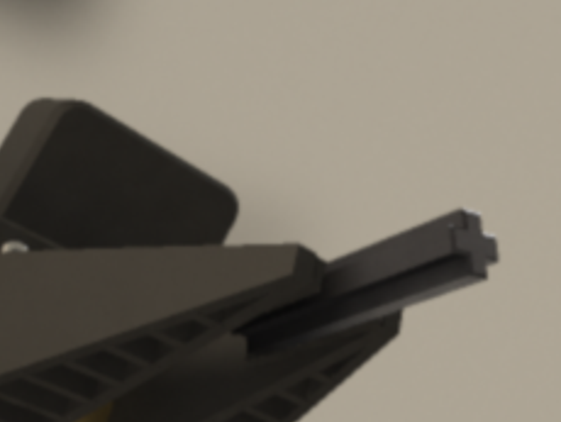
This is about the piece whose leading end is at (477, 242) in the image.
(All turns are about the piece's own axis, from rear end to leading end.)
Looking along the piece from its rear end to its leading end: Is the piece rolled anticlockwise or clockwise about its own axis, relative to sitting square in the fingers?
Clockwise
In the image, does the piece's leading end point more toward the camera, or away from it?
Toward
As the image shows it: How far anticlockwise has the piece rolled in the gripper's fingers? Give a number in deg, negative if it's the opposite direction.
19
